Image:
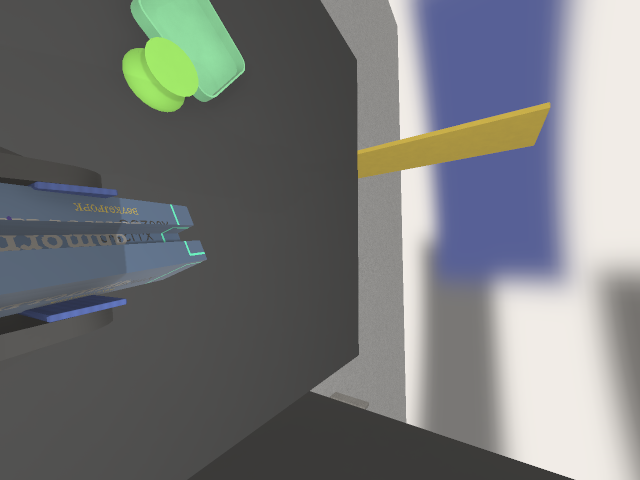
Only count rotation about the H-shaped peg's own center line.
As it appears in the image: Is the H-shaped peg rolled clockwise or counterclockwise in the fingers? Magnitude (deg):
counterclockwise, 19°

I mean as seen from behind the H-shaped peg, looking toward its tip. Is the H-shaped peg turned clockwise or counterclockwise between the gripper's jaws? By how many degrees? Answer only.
counterclockwise, 19°
